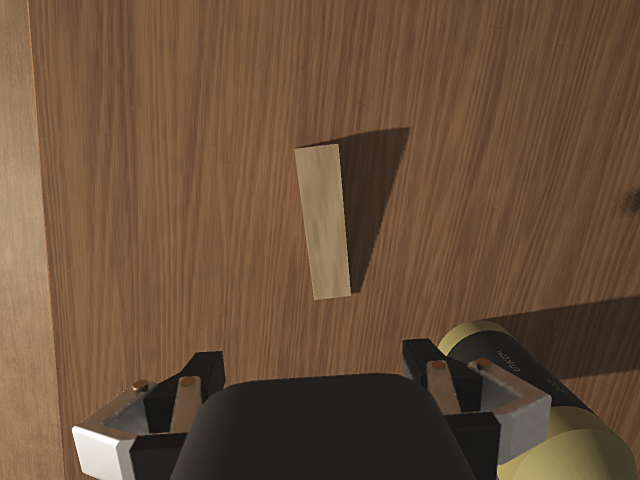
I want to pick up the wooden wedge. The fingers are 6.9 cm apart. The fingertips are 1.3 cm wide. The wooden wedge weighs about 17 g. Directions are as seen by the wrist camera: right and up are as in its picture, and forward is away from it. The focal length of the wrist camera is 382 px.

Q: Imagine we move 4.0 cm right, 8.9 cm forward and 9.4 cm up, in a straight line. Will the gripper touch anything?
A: Yes
